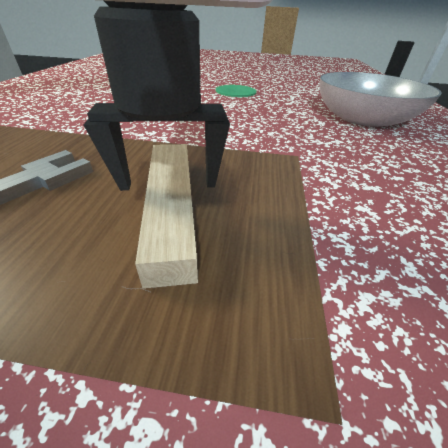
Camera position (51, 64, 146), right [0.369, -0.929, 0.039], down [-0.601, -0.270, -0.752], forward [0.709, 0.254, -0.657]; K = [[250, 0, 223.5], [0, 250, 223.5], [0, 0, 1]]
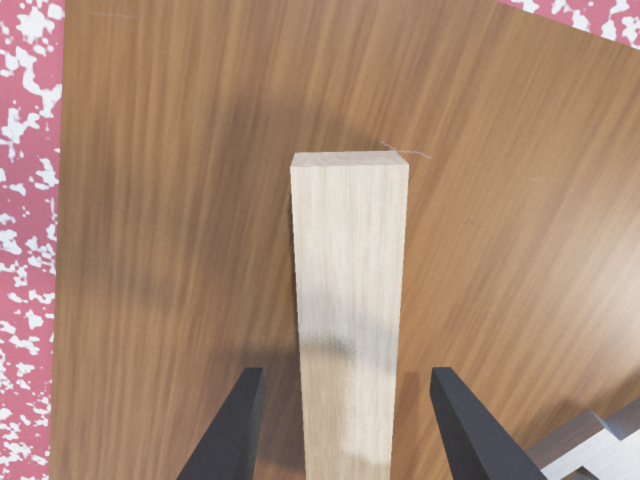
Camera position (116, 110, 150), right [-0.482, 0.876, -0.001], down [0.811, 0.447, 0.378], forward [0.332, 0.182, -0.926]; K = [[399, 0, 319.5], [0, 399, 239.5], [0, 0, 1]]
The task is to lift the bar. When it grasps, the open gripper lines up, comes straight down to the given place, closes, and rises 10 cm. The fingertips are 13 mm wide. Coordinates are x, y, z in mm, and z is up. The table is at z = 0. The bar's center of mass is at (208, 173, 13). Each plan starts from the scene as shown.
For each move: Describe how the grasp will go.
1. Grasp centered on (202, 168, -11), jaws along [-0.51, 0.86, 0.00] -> A finger hits the table on the way in.
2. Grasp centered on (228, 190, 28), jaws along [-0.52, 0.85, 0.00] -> The fingers miss it, and close on air.
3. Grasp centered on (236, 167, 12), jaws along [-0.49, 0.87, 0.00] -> A finger hits the bar on the way in.
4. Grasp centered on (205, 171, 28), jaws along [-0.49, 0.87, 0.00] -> The fingers miss it, and close on air.
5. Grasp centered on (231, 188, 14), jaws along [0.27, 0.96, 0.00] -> A finger hits the bar on the way in.
